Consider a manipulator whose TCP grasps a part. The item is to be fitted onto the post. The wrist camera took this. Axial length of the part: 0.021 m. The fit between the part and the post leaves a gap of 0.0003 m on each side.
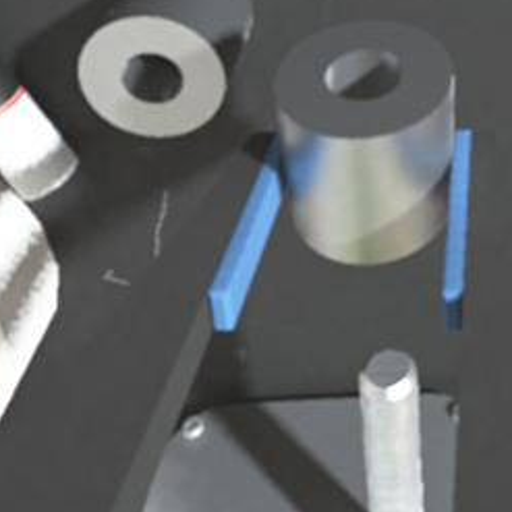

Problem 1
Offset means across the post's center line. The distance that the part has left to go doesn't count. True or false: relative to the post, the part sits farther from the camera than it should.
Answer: False
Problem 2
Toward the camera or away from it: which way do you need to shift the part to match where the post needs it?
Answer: Away
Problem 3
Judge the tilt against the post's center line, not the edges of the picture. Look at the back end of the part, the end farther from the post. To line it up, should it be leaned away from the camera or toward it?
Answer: Away
